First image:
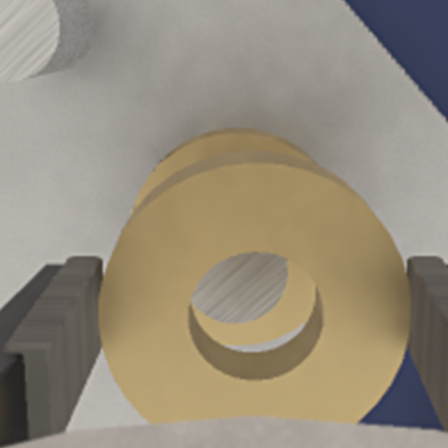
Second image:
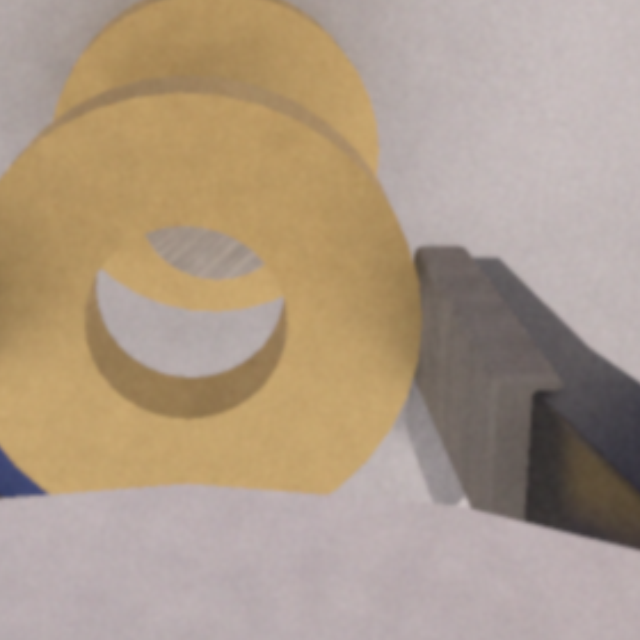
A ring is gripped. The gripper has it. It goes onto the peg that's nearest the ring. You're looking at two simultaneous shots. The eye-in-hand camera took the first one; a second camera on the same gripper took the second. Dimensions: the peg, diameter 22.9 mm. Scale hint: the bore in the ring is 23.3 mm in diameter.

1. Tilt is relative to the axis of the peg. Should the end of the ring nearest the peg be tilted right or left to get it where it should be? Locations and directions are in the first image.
right
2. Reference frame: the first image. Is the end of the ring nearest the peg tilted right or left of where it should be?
left
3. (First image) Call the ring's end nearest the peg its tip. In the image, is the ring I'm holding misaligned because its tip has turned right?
No
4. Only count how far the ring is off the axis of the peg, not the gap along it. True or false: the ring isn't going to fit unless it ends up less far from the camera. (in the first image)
False
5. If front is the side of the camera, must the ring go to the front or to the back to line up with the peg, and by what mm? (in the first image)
To the back, 3.7 mm.
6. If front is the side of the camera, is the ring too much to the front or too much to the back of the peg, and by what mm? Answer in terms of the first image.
Too much to the front, 3.7 mm.
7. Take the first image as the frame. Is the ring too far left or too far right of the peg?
right
